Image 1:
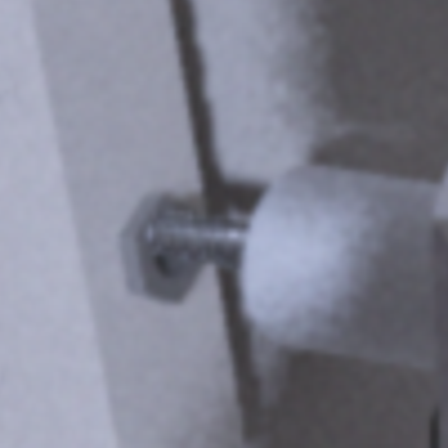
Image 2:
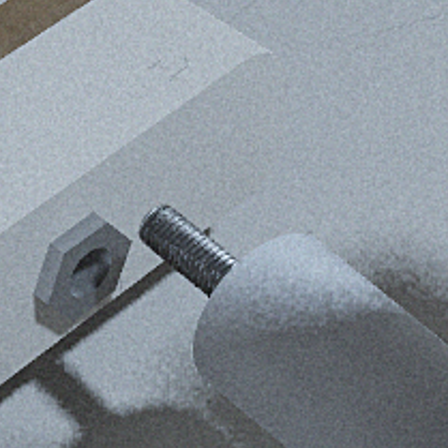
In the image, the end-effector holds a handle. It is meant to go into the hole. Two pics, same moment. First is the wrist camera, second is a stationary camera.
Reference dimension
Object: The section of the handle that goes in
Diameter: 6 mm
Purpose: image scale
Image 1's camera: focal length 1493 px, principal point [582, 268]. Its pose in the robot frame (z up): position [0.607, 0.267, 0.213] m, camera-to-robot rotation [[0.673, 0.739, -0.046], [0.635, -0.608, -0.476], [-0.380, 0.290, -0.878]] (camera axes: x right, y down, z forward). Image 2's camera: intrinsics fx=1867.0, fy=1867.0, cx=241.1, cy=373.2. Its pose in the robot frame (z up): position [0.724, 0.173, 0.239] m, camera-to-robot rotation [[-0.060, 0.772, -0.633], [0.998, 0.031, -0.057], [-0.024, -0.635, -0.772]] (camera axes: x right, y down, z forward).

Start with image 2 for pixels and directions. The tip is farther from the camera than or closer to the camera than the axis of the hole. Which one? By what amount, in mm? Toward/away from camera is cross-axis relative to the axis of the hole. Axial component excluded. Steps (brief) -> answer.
Image 2: tip at [155, 223], hole at [90, 272]
Image 1: tip at [161, 232], hole at [171, 250]
Let g be the gap along the axis, d the offset away from image 2's camera, and s the offset downward in image 2
s ≈ -10.1 mm
In image 2 it looks 3.0 mm out along the axis: 0.84 g + 0.54 d + 0.01 s = 3.0
In image 1 it looks -2.2 mm across the axis (down is positive): -0.74 d + 0.67 s = -2.2
Solving: g = 7.7 mm, d = -6.2 mm
=> 6.2 mm closer
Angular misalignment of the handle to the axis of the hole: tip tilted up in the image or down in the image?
up
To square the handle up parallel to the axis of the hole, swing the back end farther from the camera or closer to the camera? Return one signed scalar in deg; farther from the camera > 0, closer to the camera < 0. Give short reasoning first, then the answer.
If it were straight, the handle would be seen about 58° from end-on
It's seen about 52° from end-on
Its back end leans 58 - 52 = 6° closer to the camera, so its tip points farther from the camera
=> 6
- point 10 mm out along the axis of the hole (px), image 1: [233, 251]
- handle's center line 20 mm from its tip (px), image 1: [293, 254]
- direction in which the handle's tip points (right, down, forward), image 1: [-0.90, -0.14, 0.41]
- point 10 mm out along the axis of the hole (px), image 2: [143, 311]
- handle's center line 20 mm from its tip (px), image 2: [256, 306]
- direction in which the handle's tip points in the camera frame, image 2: [-0.64, -0.55, 0.54]
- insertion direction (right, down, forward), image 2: [-0.72, -0.53, 0.45]
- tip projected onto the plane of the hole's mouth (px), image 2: [114, 194]
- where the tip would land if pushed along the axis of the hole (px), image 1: [112, 232]
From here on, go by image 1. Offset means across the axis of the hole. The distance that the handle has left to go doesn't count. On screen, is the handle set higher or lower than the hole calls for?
higher
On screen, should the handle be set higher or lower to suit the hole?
lower
